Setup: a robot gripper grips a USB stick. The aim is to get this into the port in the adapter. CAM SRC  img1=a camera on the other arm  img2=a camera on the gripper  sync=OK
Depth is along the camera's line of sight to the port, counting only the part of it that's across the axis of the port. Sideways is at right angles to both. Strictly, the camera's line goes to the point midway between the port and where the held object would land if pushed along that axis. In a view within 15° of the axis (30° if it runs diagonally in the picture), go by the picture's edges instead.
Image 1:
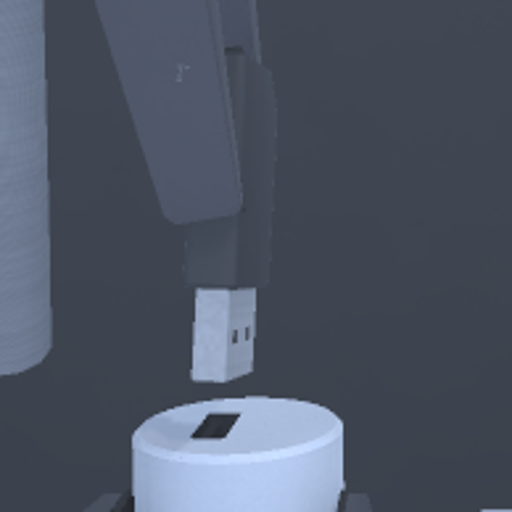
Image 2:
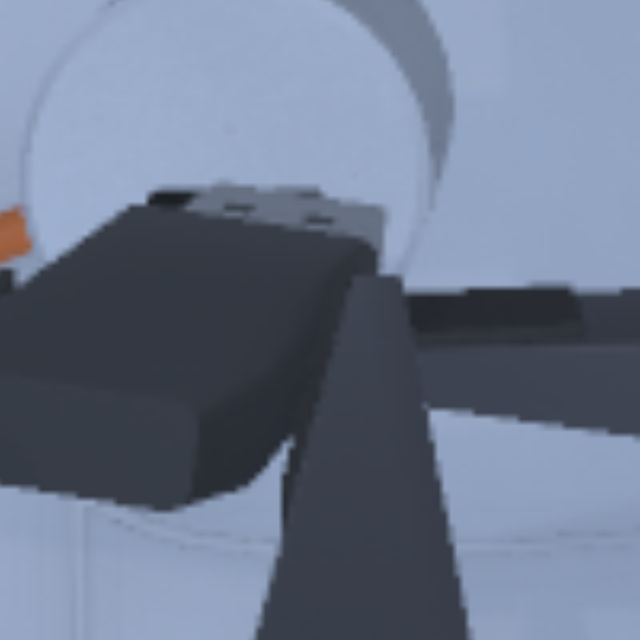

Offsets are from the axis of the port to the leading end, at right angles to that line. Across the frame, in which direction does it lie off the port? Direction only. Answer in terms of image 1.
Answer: right

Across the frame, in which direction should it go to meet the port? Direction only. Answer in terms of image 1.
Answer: left

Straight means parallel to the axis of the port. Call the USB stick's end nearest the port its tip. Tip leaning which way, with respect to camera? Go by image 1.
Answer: Toward the camera.

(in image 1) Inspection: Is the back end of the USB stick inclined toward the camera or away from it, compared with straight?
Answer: The back end is inclined 7° away from the camera.

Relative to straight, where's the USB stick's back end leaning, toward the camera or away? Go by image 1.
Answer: It's leaning away from the camera.

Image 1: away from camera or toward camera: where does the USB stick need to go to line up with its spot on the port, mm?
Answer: away from camera, 6 mm

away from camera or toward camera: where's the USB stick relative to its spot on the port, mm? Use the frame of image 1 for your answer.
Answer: toward camera, 6 mm

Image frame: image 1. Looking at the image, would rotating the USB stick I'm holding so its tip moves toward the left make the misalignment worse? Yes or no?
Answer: Yes

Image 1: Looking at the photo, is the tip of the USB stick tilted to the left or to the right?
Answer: To the left.
